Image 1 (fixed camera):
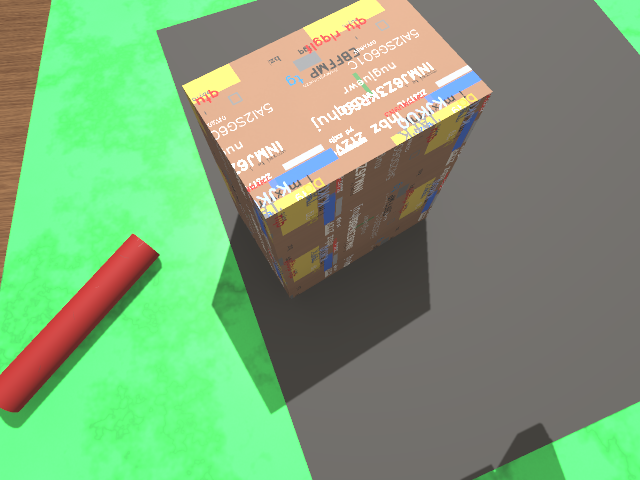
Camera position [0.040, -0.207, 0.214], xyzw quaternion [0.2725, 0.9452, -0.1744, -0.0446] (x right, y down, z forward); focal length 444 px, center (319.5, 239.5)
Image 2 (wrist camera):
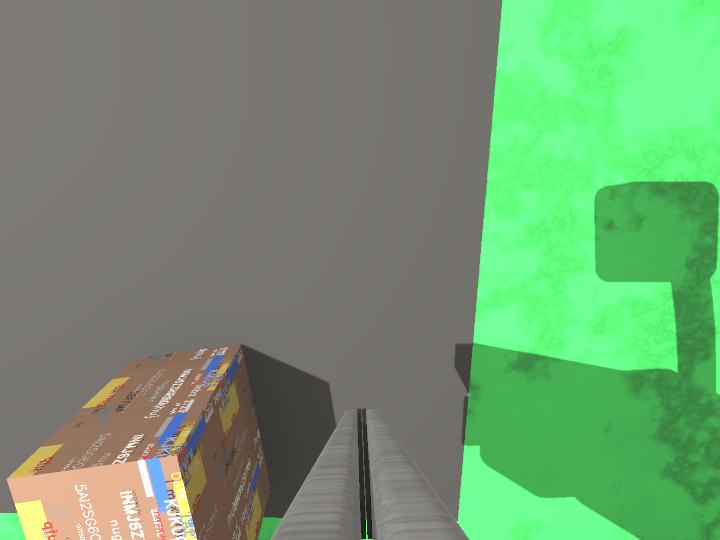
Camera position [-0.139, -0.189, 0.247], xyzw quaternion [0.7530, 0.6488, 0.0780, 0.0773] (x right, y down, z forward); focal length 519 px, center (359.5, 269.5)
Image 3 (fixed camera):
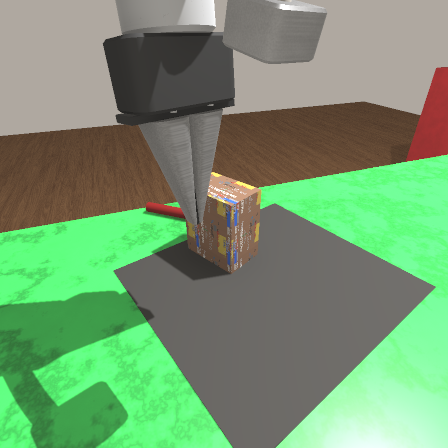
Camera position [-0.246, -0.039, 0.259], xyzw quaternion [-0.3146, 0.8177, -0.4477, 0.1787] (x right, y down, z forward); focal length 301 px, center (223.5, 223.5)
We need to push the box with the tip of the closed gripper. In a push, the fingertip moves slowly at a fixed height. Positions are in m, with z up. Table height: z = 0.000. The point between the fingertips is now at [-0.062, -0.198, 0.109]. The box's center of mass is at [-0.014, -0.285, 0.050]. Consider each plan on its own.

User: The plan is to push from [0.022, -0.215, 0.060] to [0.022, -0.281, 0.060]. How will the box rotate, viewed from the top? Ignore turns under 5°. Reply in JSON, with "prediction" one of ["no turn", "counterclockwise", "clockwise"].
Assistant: {"prediction": "clockwise"}

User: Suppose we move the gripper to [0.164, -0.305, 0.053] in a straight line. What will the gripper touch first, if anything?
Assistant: Nothing

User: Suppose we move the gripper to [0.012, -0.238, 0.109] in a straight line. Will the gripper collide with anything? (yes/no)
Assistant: no

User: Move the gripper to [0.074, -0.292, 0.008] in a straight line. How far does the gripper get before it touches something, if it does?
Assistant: About 0.091 m

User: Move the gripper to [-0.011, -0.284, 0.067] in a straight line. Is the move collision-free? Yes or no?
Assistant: No
